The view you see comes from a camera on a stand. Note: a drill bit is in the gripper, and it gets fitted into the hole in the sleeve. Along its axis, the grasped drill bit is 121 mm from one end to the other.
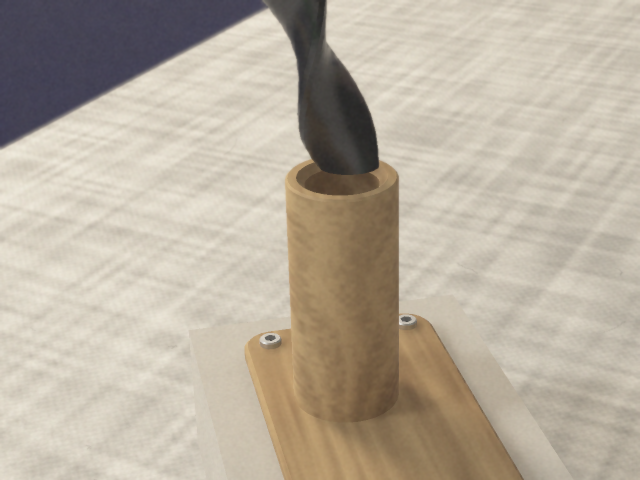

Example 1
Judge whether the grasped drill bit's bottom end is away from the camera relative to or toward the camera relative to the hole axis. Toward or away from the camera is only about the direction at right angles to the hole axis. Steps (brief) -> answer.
Leading end at (348, 165), hole at (341, 176)
Gap along the axis ≈ 1.3 mm
Pushed straight in, it lands at (348, 172)
Its miss has a component of 3.0 px away from the camera
Scale that way ≈ 2.33 px/mm
Offset = 3.0 / 2.33 = 1.3 mm
So: away
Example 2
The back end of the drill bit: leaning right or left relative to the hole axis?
left
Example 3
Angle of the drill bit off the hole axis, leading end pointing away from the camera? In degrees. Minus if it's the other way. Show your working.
If it were straight, the drill bit would be seen about 66° from end-on
It's seen about 63° from end-on
Its back end leans 66 - 63 = 3° toward the camera, so its leading end points away from the camera
So: 3
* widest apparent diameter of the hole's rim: 75 px
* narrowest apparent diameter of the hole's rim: 31 px
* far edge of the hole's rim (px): (341, 161)
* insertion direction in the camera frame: [0.03, 0.89, 0.45]
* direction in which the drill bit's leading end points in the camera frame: [0.28, 0.82, 0.49]
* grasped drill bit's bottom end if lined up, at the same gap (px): (341, 169)
